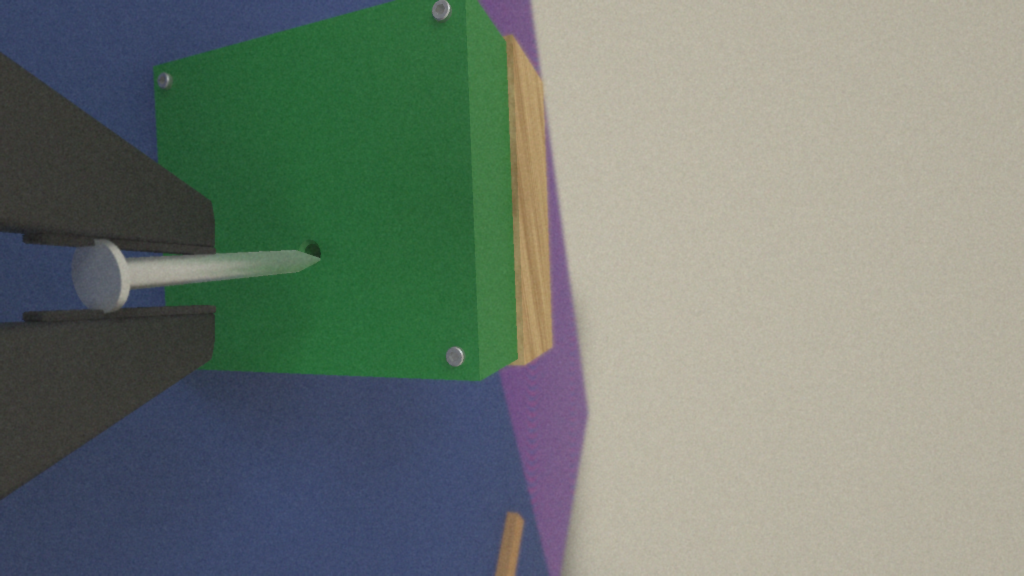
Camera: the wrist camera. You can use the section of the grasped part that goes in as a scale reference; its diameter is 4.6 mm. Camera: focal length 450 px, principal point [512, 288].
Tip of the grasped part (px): [319, 259]
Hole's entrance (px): [309, 253]
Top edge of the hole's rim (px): [309, 243]
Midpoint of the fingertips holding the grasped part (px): [207, 280]
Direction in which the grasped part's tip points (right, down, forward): [0.32, -0.11, 0.94]
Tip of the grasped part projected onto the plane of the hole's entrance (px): [351, 260]
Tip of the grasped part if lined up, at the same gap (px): [273, 251]
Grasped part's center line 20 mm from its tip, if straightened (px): [237, 256]
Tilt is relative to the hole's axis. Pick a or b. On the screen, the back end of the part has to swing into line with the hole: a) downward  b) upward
b
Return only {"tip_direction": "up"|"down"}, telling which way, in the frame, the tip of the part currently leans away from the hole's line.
{"tip_direction": "up"}
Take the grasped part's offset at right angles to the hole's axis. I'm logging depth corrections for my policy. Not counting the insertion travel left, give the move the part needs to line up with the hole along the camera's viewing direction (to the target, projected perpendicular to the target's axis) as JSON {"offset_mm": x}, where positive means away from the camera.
{"offset_mm": 12.9}
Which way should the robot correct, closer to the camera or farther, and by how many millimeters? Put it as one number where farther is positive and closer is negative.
+12.9 mm
